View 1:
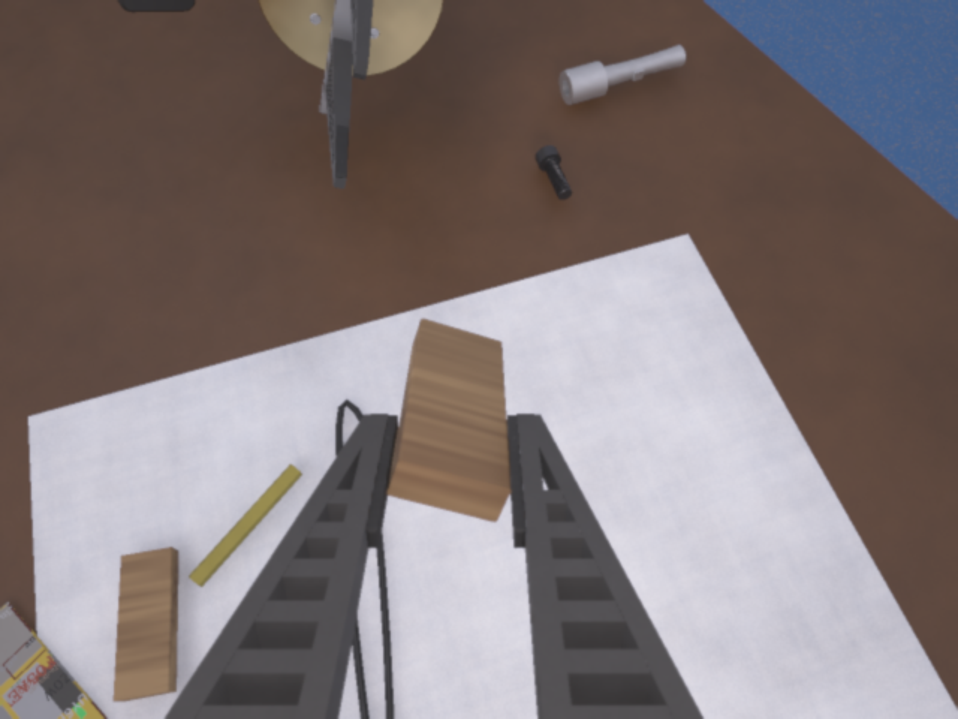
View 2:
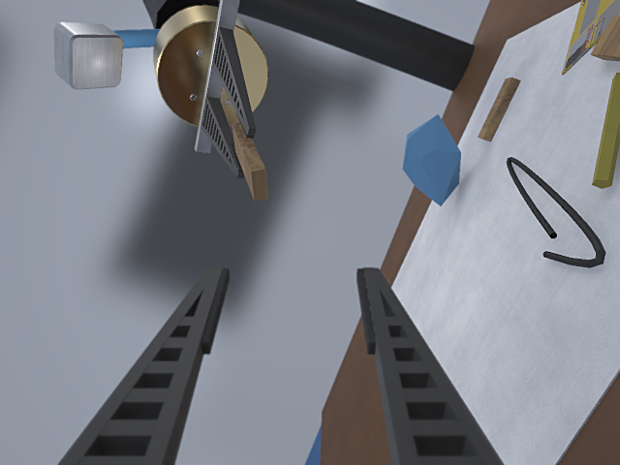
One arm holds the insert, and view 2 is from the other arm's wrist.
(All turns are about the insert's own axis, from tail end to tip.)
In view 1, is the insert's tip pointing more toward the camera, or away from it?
Away

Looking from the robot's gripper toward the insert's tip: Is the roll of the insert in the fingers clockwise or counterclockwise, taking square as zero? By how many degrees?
19° clockwise

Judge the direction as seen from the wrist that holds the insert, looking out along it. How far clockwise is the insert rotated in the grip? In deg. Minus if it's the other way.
19

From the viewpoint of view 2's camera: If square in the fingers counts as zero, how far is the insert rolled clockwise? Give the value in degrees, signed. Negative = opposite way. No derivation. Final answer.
-19

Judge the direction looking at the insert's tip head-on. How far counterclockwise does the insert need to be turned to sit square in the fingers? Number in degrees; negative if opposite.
-19
